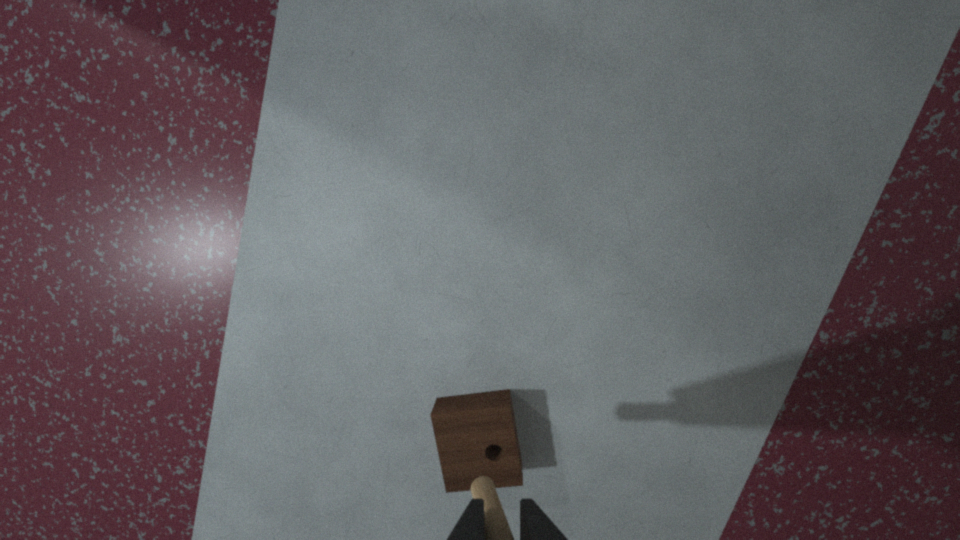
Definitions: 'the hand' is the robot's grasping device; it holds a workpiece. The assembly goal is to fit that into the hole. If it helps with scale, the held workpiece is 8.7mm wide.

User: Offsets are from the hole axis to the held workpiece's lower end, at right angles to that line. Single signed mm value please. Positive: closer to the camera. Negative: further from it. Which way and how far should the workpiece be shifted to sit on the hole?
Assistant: -14.4
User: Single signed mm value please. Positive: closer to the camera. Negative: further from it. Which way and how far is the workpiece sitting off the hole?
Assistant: 14.4
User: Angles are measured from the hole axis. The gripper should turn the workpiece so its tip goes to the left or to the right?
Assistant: So the tip goes to the right.
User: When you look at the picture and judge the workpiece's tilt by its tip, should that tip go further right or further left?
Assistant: The tip should go further right.
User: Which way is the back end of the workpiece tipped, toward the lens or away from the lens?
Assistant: Toward the lens
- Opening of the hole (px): x=494, y=452
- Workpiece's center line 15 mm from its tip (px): x=491, y=516
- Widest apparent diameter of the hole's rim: 19 px
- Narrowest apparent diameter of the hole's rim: 17 px
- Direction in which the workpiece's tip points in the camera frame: [-0.20, -0.09, 0.98]
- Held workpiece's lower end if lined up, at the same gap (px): x=489, y=522
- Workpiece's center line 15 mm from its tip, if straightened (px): x=479, y=519
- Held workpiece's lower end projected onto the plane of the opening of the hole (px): x=488, y=424
